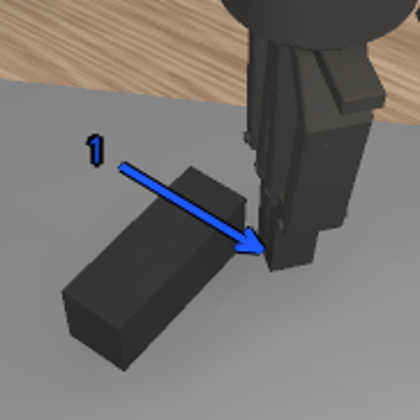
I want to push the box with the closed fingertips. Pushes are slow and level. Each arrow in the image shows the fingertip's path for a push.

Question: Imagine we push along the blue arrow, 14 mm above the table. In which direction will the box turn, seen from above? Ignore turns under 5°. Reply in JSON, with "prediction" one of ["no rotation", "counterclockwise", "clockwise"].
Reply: {"prediction": "clockwise"}
